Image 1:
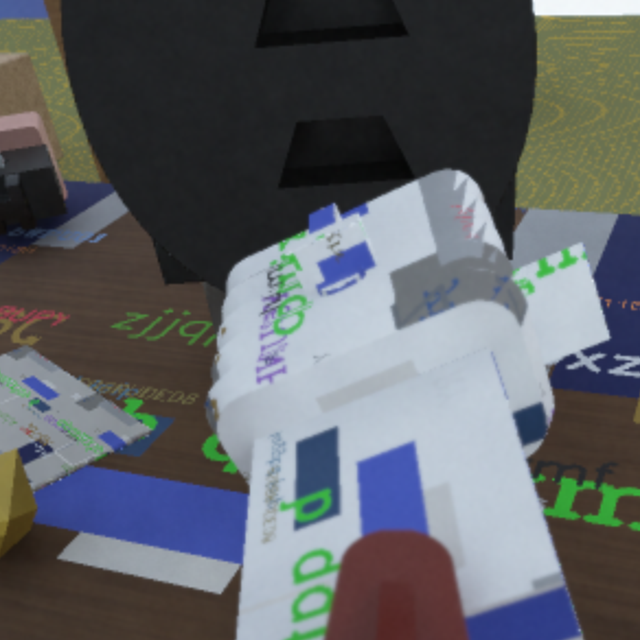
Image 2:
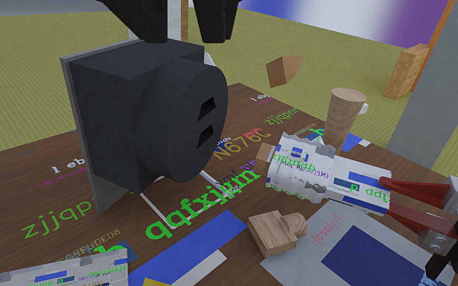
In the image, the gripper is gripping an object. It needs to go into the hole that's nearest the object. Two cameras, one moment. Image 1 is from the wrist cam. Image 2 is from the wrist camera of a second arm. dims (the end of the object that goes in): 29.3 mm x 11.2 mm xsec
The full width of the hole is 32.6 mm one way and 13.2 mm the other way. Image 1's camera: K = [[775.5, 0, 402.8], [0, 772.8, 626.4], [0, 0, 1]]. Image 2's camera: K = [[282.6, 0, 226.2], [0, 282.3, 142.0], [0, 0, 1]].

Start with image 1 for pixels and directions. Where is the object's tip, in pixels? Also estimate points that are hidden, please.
[366, 261]

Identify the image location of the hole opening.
[343, 152]

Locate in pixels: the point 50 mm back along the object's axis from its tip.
[381, 401]

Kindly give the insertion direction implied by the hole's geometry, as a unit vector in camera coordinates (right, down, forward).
[-0.02, -0.73, 0.68]

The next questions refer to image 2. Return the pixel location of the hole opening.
[205, 134]

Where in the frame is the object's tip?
[258, 154]

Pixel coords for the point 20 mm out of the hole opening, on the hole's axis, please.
[226, 141]

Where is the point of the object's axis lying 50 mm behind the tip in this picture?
[317, 172]

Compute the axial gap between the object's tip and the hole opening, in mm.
49.0 mm

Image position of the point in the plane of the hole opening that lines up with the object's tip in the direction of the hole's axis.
[208, 137]

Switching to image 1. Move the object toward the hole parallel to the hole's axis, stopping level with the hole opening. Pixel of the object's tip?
[367, 175]

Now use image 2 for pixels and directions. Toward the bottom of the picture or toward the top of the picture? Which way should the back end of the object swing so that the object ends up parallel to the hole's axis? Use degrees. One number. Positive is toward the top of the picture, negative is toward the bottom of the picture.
-2

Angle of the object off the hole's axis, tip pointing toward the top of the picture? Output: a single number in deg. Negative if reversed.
-2

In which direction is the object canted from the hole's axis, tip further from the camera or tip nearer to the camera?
nearer

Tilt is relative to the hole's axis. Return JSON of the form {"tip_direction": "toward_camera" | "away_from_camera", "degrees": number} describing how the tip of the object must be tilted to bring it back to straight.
{"tip_direction": "away_from_camera", "degrees": 3}

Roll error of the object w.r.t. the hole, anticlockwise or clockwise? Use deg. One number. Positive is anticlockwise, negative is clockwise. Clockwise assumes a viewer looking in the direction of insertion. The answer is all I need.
18

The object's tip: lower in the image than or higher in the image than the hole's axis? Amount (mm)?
lower, 1.2 mm

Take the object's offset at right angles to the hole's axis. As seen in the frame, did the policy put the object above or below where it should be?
Below

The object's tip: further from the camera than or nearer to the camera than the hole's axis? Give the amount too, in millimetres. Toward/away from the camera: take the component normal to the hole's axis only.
further, 7.2 mm

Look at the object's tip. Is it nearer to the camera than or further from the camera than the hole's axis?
further

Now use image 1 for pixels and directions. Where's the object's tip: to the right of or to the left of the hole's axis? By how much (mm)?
right, 5.9 mm

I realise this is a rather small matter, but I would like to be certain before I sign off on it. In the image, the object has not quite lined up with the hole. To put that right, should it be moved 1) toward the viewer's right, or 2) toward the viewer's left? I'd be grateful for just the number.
2
